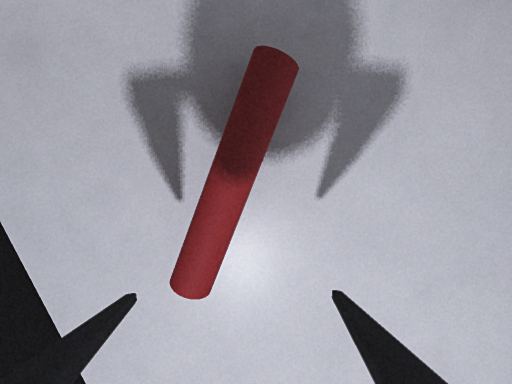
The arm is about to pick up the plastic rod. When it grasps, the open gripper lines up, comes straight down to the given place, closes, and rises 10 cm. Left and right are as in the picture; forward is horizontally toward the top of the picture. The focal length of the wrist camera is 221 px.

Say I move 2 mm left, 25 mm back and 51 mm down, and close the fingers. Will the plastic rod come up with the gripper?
No.

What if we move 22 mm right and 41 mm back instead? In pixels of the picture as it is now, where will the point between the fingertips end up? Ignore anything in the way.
(285, 383)

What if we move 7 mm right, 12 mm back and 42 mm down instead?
(253, 270)
